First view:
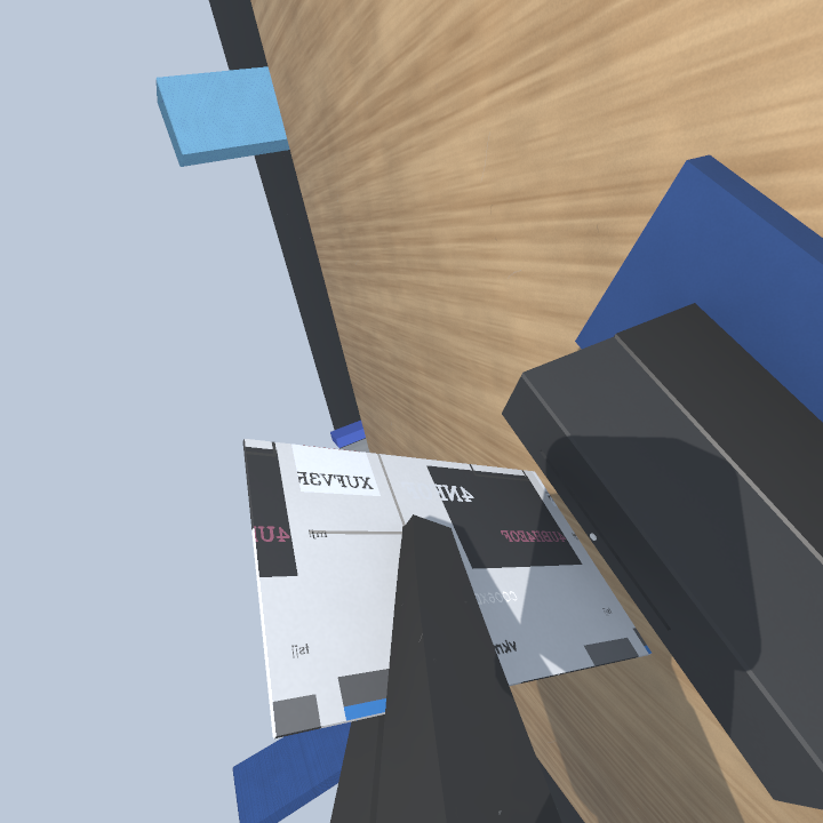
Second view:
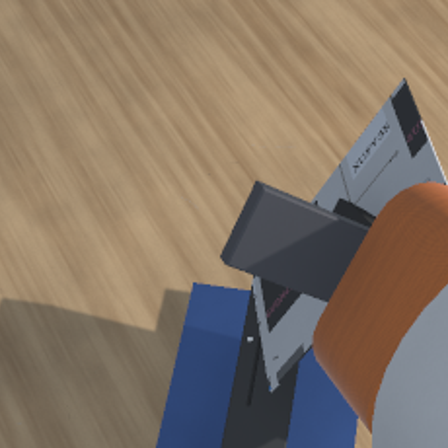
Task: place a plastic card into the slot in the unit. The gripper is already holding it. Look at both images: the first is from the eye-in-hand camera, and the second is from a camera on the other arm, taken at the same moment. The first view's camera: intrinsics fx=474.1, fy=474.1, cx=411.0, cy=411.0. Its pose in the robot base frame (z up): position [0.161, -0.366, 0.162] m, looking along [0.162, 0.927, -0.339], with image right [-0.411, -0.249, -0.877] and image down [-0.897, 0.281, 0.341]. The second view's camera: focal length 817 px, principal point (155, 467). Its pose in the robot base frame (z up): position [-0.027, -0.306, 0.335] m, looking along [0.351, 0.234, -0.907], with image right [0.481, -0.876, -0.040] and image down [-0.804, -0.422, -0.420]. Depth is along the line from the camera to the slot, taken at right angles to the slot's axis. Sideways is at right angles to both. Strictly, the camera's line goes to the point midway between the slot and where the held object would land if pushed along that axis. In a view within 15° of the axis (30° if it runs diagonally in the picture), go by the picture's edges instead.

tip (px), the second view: (260, 334)

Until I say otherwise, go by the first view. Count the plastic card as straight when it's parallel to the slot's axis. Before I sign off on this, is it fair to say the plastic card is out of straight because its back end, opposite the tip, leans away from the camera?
No

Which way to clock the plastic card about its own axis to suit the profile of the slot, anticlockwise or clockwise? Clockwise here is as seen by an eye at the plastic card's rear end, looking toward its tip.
clockwise

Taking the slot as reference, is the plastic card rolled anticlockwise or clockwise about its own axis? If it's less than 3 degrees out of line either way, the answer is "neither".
anticlockwise
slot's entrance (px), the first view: (599, 532)
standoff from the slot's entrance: 7.1 mm

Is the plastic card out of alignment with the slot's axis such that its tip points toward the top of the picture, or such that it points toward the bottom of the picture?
down

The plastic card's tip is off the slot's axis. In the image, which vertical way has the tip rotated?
Down

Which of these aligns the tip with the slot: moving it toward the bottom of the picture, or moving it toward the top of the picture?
up
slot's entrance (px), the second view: (259, 340)
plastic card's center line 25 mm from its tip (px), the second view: (301, 284)
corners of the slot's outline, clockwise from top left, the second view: (268, 281), (272, 282), (250, 404), (246, 403)
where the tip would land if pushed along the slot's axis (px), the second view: (259, 345)
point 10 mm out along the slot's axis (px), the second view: (262, 324)
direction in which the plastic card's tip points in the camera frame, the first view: [0.83, 0.15, 0.53]
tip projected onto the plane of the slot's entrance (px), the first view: (604, 538)
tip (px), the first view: (584, 550)
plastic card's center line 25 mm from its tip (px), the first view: (516, 551)

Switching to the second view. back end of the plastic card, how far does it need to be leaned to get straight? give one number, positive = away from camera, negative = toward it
-17°

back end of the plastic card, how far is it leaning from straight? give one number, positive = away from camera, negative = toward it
+17°
